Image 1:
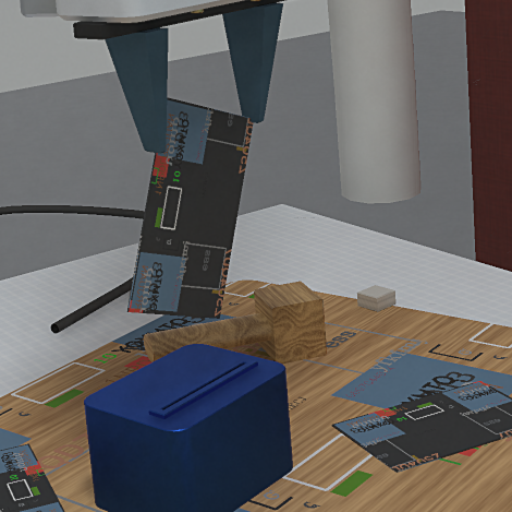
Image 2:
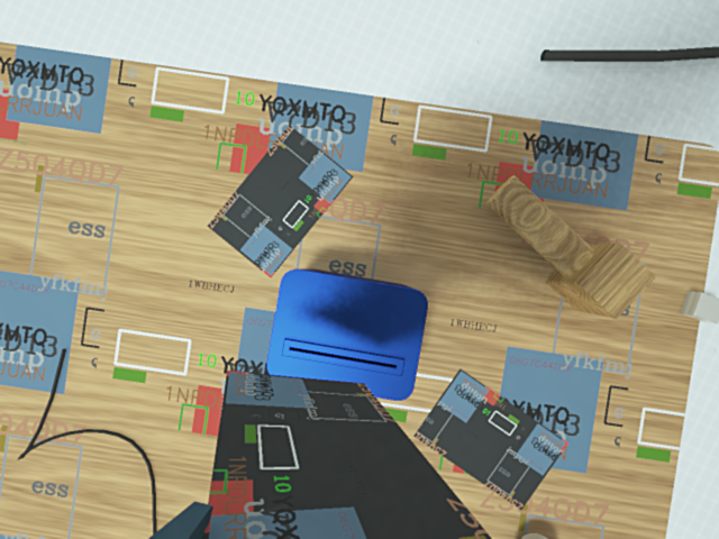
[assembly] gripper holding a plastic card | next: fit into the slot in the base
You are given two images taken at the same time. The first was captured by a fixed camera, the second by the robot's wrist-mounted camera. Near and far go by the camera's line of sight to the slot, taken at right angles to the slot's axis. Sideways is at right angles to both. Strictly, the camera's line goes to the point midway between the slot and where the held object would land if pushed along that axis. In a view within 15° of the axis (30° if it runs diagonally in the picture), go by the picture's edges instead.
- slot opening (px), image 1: (205,384)
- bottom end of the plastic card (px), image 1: (175,315)
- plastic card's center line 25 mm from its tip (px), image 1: (185,254)
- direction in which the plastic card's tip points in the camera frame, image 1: [-0.17, 0.98, -0.05]
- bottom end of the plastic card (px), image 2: (300,378)
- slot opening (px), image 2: (343,357)
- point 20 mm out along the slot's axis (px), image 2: (340,370)
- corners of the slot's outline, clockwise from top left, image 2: (291,347), (394,365), (394,368), (291,350)
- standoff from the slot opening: 35.9 mm
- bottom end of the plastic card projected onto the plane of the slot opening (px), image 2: (314,352)
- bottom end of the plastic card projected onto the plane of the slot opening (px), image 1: (182,397)
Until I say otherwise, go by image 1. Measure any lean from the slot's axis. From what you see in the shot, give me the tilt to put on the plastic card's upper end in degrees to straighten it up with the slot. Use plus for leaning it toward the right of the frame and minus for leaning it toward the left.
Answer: -15.1°
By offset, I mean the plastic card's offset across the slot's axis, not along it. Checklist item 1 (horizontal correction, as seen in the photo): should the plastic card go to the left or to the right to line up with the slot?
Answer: Right
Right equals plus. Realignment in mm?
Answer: 9.8 mm
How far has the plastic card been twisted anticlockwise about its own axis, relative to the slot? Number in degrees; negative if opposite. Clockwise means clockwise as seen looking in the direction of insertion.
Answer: -3.7
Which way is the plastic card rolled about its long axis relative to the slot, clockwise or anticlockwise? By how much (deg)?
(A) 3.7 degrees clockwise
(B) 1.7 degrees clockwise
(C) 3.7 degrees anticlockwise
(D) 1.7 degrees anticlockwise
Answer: A
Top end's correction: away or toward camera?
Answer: toward
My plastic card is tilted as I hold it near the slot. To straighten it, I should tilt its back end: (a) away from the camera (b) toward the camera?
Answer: b
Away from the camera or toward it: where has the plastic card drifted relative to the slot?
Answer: Toward it
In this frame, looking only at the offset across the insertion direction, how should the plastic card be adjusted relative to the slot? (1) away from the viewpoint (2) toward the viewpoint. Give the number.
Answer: 1
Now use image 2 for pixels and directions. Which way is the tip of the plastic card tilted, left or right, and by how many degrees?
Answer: Left, 20.8 degrees
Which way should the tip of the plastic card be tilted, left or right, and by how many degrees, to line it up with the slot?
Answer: Right, 20.8 degrees
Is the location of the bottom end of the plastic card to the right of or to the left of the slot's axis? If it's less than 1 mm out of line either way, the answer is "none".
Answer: left
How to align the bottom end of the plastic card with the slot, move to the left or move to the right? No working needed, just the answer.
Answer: right
